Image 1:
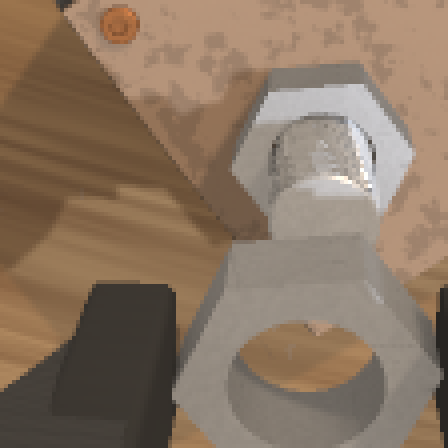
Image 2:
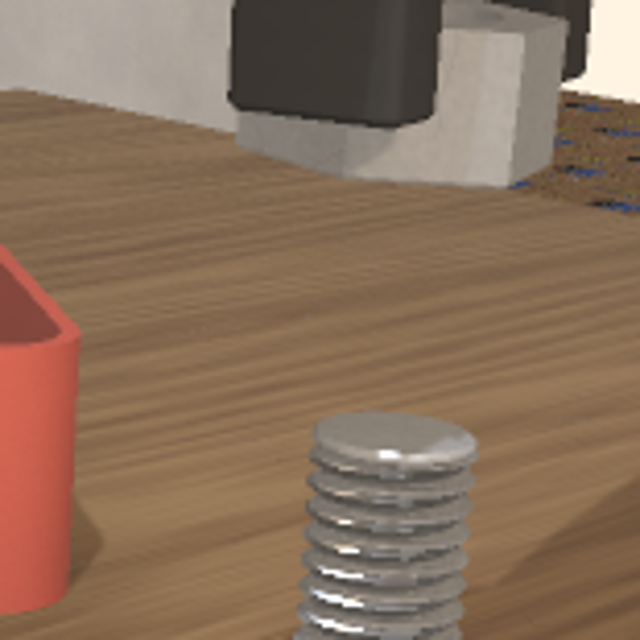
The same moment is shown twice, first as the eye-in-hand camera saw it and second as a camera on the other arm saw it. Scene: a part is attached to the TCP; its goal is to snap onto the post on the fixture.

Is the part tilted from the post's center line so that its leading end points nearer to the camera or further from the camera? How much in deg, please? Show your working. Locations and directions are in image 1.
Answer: Leading end at [306, 331]
10 mm back along its center line: [306, 387]
If it were straight, that would be at [306, 389]
The difference has a component of 2.3 px nearer to the camera
At about 9.98 px/mm, that's 2.3 / 9.98 = 0.2 mm
Its rear end leans asin(0.2 / 10) = 1° that way, so its leading end points further from the camera
Final answer: 1° further

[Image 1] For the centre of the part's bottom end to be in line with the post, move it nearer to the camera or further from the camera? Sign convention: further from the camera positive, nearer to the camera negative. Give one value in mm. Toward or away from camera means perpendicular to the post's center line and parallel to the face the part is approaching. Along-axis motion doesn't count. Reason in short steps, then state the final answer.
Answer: Image 1: leading end at [306, 331], post at [325, 226]
Image 2: leading end at [395, 157], post at [395, 432]
Let g be the gap along the axis, d the offset away from image 1's camera, and s the offset to the right in image 1
s ≈ -1.9 mm
In image 1 it looks 9.7 mm out along the axis: 0.4 g + 0.91 d + 0.02 s = 9.7
In image 2 it looks 18.7 mm out along the axis: 0.97 g + 0.09 d - 0.24 s = 18.7
Solving: g = 18.6 mm, d = 2.5 mm
Final answer: -2.5

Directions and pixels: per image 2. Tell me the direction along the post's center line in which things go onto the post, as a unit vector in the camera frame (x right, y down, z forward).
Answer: [-0.08, 0.95, 0.29]

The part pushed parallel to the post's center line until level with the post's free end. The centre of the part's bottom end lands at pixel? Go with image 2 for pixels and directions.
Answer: [373, 420]

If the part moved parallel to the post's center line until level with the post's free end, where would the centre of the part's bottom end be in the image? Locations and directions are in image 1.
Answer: [306, 247]

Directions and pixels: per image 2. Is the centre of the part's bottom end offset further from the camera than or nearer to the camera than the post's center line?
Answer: further

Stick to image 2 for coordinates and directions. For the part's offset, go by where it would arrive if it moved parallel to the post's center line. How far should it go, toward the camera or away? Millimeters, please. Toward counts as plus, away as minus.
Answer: +2.7 mm

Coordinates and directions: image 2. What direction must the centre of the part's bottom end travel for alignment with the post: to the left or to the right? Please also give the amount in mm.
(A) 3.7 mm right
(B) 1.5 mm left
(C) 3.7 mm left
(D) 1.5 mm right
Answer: D
